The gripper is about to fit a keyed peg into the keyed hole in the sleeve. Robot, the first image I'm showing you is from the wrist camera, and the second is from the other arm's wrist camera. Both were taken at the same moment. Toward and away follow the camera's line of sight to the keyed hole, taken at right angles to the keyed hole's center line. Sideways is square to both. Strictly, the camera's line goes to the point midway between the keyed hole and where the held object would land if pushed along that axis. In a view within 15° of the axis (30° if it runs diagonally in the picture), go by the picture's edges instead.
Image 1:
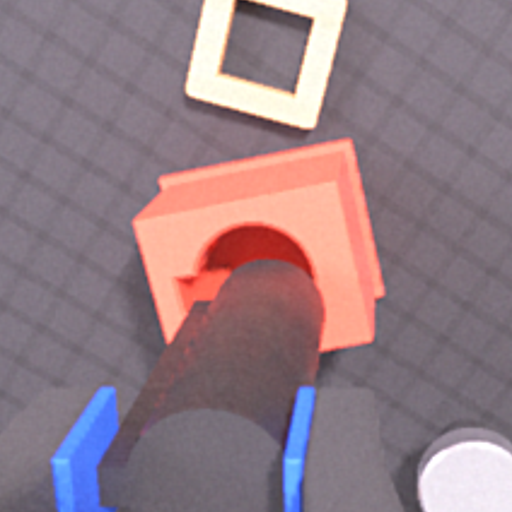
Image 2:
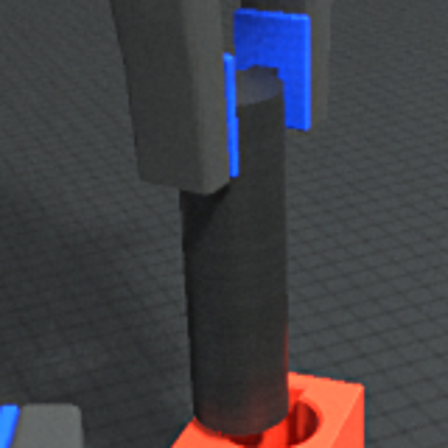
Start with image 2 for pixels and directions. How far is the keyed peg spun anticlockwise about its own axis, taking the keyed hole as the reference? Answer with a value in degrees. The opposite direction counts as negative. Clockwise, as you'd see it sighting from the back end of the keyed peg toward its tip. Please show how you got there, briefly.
Across its tip, its midline runs from (201, 394) to (282, 421)
Matched to the keyed hole, that would run from (197, 398) to (286, 415)
So it's rolled about 11° clockwise
Final answer: -11
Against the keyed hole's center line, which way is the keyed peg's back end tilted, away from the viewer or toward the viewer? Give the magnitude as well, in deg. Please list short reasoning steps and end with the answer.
If it were straight, the keyed peg would be seen about 56° from end-on
It's seen about 56° from end-on
Its back end leans 56 - 56 = 0°
Final answer: 0 degrees
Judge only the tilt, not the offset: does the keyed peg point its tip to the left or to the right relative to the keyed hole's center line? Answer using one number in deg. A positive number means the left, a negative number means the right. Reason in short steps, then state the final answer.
Tip at (240, 407)
50 mm back along its center line: (234, 239)
If it were straight, that would be at (233, 239)
The difference has a component of 1.0 px to the right
At about 4.07 px/mm, that's 1.0 / 4.07 = 0.2 mm
Its back end leans asin(0.2 / 50) = 0° that way
Final answer: 0
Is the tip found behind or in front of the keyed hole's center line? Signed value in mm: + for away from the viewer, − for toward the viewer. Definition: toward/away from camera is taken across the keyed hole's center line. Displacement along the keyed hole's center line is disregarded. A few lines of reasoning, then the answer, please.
Image 2: tip at (240, 407), keyed hole at (268, 418)
Image 1: tip at (269, 313), keyed hole at (254, 282)
Let g be the gap along the axis, d the offset away from image 2's camera, and s the offset to the right in image 2
s ≈ -7.2 mm
In image 2 it looks 3.2 mm out along the axis: 0.82 g + 0.57 d + 0.01 s = 3.2
In image 1 it looks 5.2 mm out along the axis: 0.3 g + 0.8 d - 0.52 s = 5.2
Solving: g = 3.7 mm, d = 0.4 mm
Final answer: 0.4
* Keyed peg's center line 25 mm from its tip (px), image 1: (257, 349)
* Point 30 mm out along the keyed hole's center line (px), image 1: (237, 323)
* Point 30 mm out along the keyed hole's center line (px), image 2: (265, 322)
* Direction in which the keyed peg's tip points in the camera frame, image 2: [0.07, 0.86, 0.51]
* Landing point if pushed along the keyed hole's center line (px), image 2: (241, 418)
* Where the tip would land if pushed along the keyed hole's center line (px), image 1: (271, 308)
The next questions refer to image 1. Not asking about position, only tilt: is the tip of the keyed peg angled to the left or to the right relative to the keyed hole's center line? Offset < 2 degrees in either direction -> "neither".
neither
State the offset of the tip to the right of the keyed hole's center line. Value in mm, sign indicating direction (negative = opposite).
5.7
